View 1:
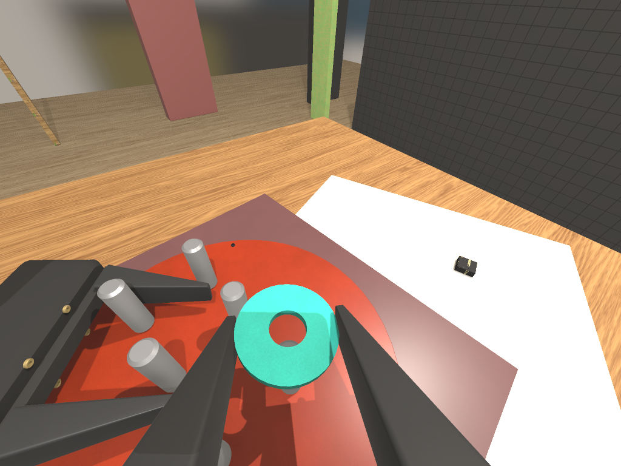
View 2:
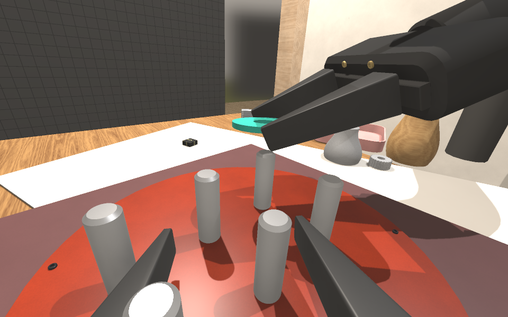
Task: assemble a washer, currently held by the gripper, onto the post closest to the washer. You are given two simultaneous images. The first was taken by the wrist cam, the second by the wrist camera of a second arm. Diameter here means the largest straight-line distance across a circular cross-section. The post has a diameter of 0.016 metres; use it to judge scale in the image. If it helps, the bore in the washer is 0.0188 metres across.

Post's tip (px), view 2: (266, 152)
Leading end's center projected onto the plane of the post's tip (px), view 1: (288, 348)
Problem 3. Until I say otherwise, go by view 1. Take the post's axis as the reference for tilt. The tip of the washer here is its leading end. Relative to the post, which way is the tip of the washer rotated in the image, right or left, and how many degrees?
Left, 6 degrees
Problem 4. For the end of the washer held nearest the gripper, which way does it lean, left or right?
right
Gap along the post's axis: 21 mm
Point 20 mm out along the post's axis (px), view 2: (268, 128)
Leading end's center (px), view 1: (287, 331)
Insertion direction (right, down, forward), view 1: [-0.03, 0.71, 0.70]
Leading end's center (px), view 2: (265, 127)
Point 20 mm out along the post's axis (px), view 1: (287, 337)
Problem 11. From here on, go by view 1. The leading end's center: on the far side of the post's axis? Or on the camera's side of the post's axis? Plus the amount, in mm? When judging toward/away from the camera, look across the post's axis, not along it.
Far side, 2 mm
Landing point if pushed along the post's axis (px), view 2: (263, 152)
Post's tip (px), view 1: (288, 352)
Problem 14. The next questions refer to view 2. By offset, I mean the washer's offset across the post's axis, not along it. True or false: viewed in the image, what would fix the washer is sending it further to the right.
True
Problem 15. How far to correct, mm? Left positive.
-2 mm
